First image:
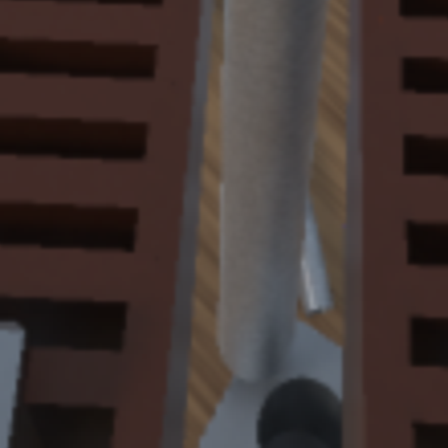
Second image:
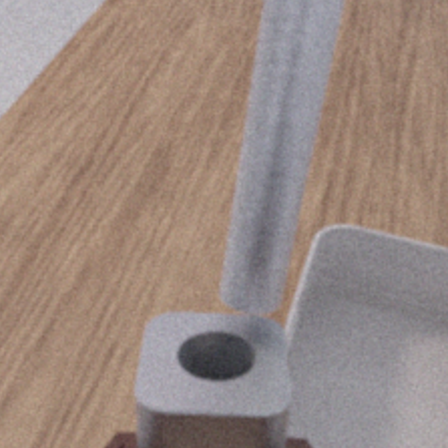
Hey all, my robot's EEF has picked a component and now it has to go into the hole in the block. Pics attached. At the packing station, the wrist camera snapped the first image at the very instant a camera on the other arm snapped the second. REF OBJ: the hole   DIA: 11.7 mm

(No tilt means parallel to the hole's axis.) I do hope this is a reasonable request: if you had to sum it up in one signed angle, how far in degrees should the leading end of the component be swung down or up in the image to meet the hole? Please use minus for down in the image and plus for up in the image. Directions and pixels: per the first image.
+5.9°

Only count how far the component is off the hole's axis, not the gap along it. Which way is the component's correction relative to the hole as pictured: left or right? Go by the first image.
Right

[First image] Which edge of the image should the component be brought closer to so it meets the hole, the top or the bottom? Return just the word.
bottom
